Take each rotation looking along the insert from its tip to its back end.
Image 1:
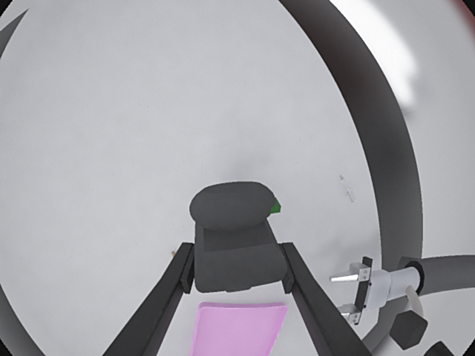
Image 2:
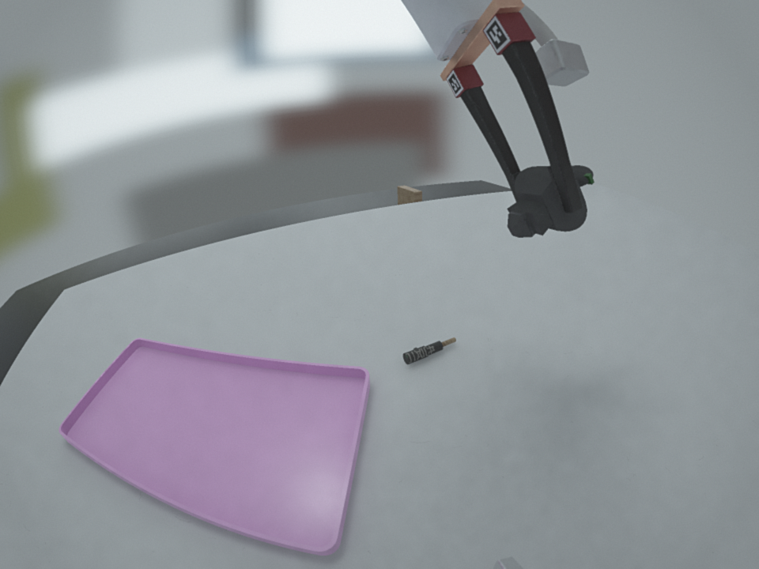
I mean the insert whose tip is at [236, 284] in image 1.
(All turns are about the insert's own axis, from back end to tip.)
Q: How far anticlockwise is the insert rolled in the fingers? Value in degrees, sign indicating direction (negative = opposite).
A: -9
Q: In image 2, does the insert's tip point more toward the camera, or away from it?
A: Toward
